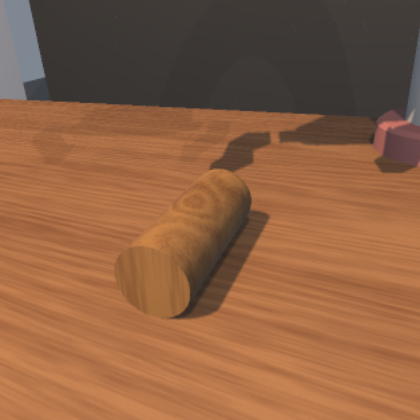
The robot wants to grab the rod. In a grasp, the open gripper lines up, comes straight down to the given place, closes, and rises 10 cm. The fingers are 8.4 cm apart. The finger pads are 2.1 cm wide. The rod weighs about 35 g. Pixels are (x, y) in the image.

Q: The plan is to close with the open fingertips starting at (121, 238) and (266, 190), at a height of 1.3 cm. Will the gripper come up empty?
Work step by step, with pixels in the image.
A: Way in: clear.
The fingers overlap it by 1.8 cm from their tips.
They meet a corner or a slope.
That's too steep for friction to hold.
Answer: Yes.
